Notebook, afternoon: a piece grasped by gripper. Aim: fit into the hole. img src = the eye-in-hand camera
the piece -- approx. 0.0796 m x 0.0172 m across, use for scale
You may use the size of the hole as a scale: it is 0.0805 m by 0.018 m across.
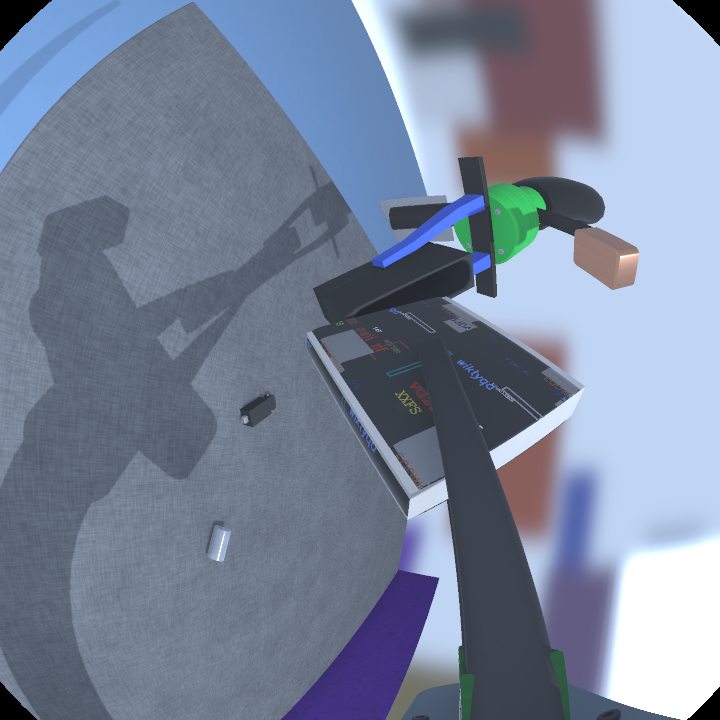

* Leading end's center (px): (383, 325)
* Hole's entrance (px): (419, 297)
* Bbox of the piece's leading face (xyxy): [304, 294, 446, 362]
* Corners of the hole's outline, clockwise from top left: (350, 315), (469, 257), (472, 284), (360, 344)
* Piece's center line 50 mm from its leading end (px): (443, 379)
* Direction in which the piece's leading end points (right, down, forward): [-0.41, -0.51, 0.75]
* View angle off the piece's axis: 38°
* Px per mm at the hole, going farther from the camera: 1.4
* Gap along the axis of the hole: 3.7 mm
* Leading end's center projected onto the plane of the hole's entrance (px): (379, 322)
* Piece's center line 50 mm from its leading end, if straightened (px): (448, 374)
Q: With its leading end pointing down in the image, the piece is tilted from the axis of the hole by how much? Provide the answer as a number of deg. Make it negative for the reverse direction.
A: -3
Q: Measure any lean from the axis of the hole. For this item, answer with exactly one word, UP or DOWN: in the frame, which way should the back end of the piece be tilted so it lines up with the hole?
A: UP
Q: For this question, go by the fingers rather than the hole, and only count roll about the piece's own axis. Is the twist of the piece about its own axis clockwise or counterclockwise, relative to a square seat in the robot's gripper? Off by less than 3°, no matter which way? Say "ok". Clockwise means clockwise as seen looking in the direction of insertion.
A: Clockwise
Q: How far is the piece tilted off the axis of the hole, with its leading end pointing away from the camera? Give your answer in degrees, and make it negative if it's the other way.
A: 1
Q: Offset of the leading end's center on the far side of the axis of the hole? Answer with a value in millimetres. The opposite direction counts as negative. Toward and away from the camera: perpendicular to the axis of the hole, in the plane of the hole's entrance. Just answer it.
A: -14.4
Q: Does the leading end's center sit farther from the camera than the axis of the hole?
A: No
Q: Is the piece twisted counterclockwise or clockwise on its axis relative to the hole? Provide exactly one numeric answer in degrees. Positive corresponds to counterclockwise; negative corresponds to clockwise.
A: -12
